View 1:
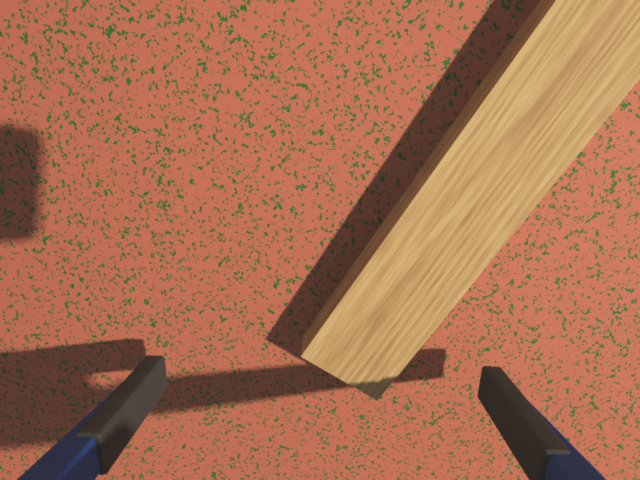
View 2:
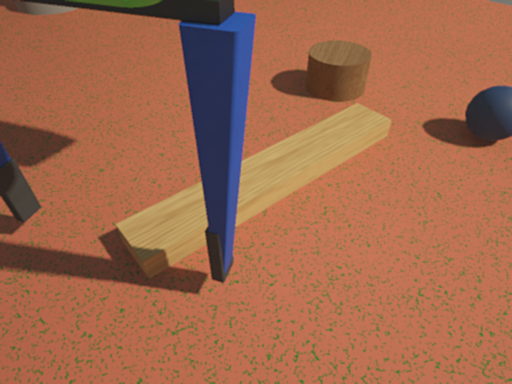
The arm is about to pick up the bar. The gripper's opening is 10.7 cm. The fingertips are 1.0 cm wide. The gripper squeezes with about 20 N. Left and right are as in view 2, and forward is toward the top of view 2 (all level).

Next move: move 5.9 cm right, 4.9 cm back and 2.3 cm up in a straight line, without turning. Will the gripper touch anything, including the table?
No.
